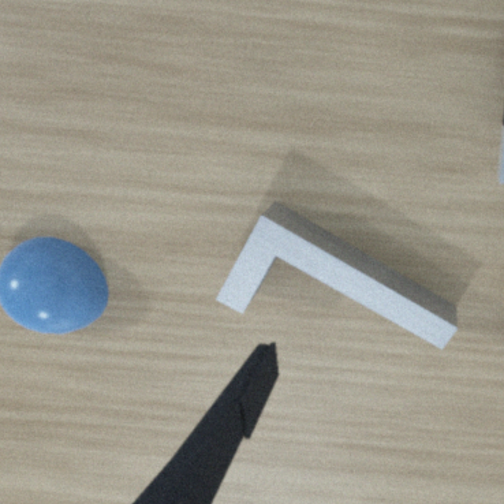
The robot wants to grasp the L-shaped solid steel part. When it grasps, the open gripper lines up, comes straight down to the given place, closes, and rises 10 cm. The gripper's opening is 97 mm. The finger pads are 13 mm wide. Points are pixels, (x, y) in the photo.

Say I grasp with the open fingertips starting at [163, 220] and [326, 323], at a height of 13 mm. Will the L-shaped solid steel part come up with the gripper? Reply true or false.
true
